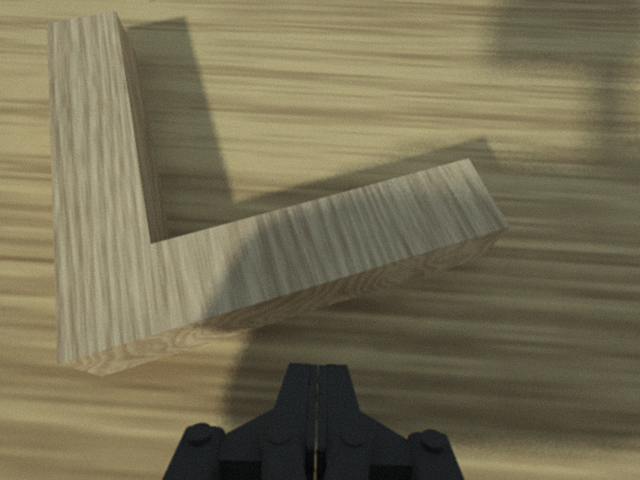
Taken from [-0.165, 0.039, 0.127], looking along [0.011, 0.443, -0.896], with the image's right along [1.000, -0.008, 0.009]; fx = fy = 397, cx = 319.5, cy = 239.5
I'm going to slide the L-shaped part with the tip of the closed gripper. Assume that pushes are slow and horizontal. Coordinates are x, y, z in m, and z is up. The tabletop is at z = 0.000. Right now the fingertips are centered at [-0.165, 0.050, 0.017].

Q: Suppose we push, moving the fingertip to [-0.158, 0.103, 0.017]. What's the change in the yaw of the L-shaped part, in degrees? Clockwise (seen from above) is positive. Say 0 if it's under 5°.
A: -18

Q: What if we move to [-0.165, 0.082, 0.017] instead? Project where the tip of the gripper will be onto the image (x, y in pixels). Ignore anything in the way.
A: [316, 273]

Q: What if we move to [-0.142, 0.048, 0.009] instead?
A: [400, 400]
